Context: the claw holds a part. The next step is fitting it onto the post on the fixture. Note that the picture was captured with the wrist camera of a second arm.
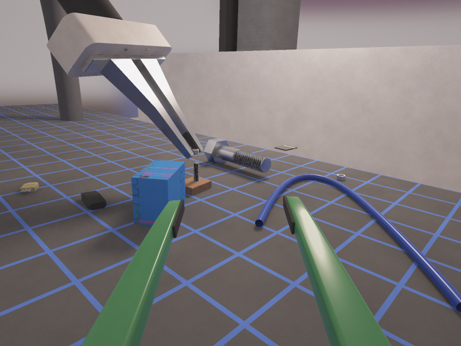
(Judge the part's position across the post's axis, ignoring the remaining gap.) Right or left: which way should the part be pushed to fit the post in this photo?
It should be pushed to the right.

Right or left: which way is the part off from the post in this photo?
It's off to the left.
